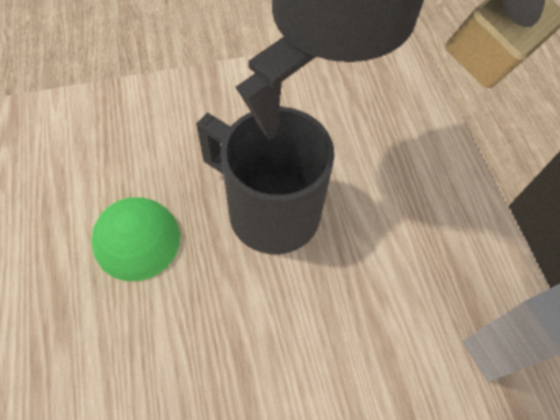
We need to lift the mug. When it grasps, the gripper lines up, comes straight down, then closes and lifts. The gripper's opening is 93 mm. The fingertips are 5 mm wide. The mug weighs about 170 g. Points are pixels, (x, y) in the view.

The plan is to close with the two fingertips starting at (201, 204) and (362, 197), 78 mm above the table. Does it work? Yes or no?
No
